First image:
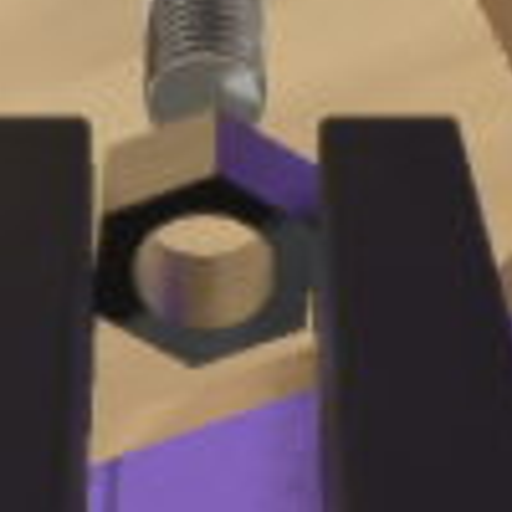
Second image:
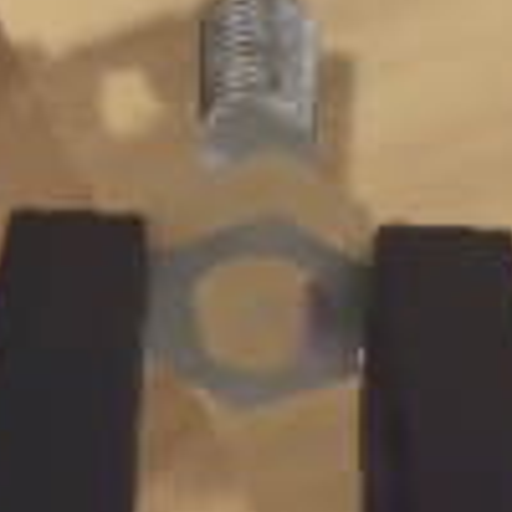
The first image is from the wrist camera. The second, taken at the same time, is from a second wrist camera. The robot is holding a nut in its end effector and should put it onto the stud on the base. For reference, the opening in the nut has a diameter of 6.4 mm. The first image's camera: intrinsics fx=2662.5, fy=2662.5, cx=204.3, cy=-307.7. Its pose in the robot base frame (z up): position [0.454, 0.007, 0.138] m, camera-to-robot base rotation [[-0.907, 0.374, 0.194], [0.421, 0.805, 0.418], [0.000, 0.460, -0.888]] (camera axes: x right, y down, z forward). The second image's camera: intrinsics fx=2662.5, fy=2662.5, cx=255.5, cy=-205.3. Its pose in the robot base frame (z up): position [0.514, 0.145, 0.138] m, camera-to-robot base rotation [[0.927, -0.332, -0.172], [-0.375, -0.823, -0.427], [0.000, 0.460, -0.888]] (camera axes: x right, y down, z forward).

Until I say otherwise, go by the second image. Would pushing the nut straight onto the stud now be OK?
Yes. It's lined up and straight, so push it straight on.
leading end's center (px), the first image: (205, 200)
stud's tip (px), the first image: (204, 104)
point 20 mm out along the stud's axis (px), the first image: (204, 391)
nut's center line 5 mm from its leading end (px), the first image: (204, 271)
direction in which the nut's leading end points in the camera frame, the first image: [0.00, -0.46, 0.89]
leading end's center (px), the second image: (257, 242)
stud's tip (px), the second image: (257, 148)
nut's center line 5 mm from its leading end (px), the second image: (258, 312)
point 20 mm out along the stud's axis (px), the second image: (257, 429)
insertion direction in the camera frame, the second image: [0.00, -0.46, 0.89]
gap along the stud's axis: 7.4 mm
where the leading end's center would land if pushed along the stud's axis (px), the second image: (257, 148)
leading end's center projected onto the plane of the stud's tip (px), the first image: (205, 104)
